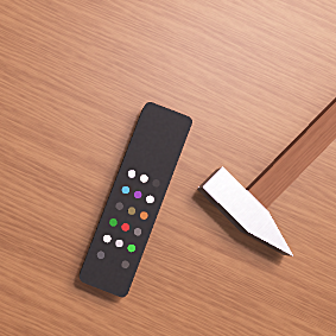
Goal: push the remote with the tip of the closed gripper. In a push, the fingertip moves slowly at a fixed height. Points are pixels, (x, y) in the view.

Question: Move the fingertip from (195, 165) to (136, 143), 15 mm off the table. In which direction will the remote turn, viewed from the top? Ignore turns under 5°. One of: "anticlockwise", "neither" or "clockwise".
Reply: anticlockwise
